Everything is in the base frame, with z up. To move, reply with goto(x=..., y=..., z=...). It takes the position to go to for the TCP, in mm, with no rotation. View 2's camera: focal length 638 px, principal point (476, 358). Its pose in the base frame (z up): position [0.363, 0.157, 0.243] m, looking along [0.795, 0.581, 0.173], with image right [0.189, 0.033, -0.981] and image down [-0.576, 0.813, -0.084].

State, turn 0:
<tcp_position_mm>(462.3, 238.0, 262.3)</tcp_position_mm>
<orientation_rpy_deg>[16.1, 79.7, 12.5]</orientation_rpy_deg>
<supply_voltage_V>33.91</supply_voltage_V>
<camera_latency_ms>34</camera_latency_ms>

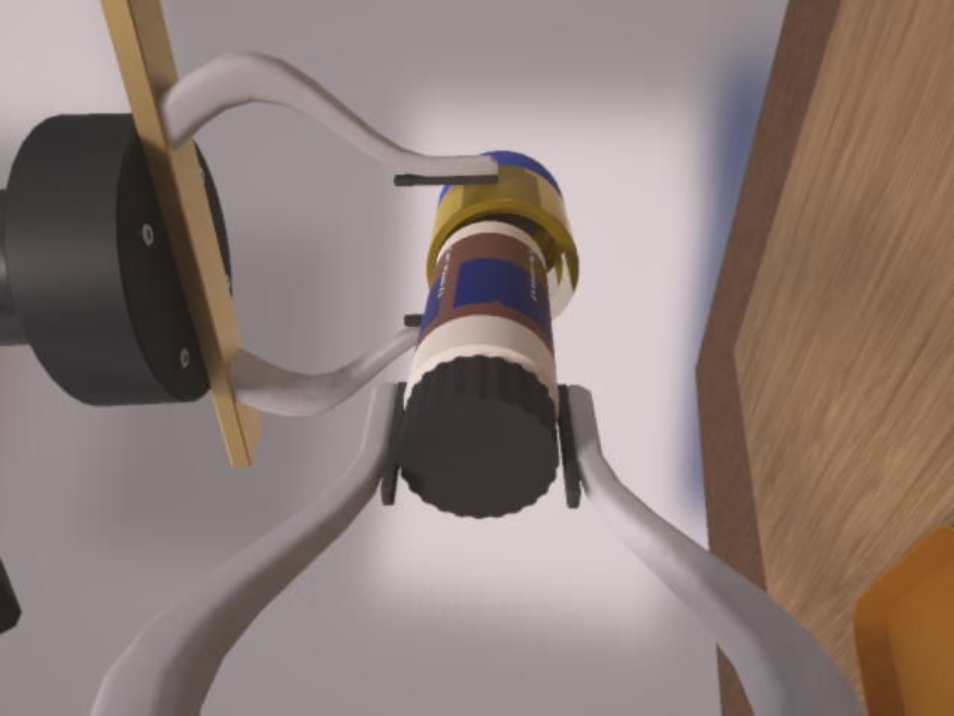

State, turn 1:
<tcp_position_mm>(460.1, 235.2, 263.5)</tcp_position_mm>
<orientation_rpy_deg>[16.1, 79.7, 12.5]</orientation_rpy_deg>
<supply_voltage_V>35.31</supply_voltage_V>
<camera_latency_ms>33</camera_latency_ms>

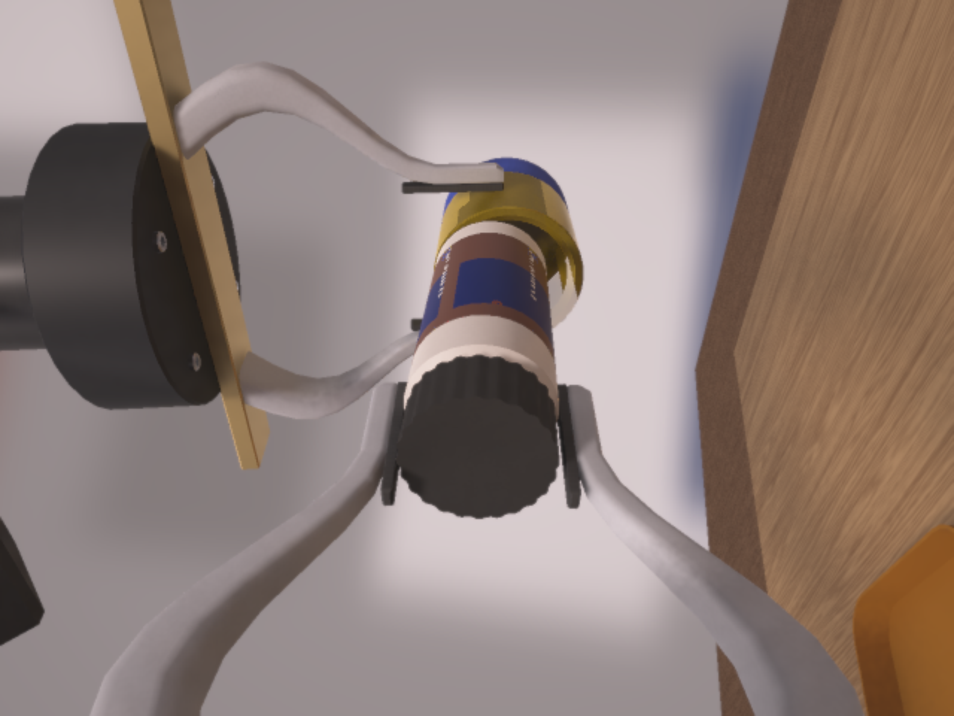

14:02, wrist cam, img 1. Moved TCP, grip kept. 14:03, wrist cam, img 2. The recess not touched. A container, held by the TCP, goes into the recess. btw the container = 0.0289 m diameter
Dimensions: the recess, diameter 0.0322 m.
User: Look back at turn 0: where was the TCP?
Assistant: (462.3, 238.0, 262.3)

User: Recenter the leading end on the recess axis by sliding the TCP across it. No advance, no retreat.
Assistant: goto(x=460.7, y=239.1, z=259.0)

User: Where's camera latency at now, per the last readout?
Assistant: 33 ms
